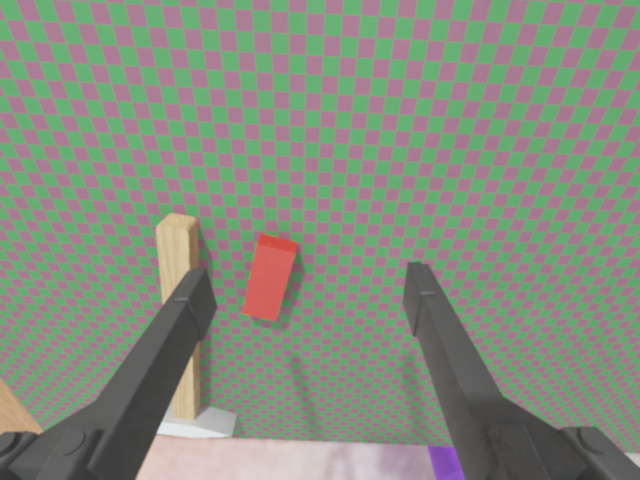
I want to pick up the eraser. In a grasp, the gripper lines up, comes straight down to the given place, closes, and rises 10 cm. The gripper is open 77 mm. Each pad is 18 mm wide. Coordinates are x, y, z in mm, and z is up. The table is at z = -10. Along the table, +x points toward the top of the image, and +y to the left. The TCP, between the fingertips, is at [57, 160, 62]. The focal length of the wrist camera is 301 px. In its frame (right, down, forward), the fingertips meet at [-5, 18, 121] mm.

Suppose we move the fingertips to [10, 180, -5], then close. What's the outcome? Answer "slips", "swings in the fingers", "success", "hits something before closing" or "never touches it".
success

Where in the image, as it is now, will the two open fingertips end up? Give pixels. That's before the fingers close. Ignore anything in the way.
[228, 277] and [342, 274]

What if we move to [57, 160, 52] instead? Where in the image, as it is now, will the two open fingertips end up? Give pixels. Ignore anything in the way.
[220, 273] and [399, 268]

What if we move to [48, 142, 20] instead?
[275, 251] and [419, 247]

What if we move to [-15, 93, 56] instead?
[363, 385] and [508, 383]

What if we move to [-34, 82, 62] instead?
[382, 416] and [523, 415]

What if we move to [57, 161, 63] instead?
[210, 290] and [403, 285]

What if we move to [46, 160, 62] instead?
[217, 308] and [400, 304]

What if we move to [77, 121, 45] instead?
[310, 225] and [498, 219]

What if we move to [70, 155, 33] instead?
[238, 227] and [405, 221]
